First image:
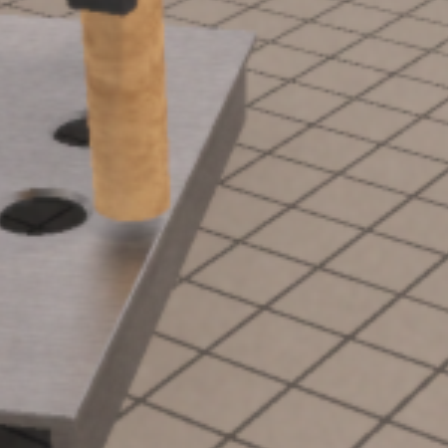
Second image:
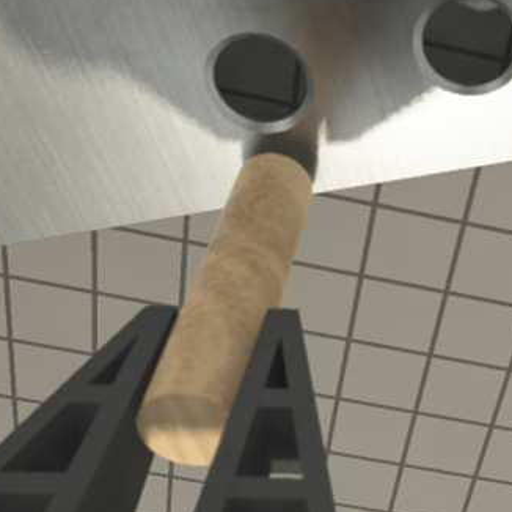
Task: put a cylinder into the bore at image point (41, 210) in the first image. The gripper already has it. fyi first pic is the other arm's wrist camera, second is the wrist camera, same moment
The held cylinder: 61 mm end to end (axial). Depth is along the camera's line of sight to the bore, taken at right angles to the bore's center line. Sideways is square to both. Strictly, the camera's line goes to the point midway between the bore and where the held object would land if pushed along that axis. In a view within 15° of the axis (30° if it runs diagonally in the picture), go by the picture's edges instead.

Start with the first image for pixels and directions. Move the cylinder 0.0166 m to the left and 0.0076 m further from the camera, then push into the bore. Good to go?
Yes. It's already straight, so go ahead.
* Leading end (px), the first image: (132, 203)
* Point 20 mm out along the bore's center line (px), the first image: (31, 109)
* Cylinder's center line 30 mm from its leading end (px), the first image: (123, 43)
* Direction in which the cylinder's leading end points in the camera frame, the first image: [-0.01, 0.81, 0.59]
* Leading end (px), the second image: (275, 186)
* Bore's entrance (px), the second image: (258, 84)
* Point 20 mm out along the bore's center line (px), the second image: (233, 142)
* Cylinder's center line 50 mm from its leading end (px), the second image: (208, 373)
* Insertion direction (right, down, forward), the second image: [0.01, -0.61, 0.80]
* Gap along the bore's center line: 0.0043 m
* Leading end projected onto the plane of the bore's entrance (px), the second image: (279, 174)
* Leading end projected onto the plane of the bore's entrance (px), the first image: (133, 224)
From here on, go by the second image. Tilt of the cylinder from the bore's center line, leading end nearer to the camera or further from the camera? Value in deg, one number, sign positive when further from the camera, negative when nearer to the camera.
0
